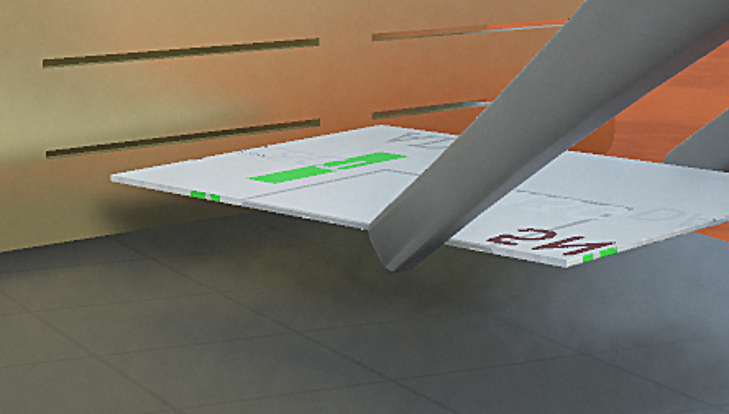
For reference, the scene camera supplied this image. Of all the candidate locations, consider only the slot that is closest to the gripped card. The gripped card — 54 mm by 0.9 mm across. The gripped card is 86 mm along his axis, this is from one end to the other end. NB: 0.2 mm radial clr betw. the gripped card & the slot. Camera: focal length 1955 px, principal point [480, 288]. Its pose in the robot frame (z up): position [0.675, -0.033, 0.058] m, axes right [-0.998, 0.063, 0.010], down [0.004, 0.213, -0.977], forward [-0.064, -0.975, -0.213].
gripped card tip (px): [253, 151]
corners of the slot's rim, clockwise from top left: [51, 150], [315, 119], [315, 126], [52, 159]
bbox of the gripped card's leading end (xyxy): [117, 125, 374, 179]
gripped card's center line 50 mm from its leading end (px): [494, 189]
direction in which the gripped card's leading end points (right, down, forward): [-0.73, -0.15, 0.66]
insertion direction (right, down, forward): [-0.73, -0.15, 0.66]
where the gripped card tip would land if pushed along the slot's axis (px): [198, 142]
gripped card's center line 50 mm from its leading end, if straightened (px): [494, 189]
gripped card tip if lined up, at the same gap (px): [246, 146]
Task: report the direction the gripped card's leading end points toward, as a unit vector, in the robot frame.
[0.69, -0.73, 0.00]
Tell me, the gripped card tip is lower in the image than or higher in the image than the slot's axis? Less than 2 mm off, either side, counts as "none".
none
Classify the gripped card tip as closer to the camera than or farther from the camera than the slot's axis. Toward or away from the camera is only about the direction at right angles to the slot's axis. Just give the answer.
farther
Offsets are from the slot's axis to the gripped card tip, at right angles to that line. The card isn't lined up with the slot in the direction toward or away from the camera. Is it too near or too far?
Too far
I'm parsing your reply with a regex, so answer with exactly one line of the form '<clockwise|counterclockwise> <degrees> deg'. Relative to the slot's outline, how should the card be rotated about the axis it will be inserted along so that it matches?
clockwise 2 deg
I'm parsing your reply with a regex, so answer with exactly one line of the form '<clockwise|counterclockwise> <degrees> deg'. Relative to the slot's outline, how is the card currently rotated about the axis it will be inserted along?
counterclockwise 2 deg
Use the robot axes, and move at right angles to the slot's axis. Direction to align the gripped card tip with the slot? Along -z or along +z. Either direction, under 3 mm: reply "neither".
neither
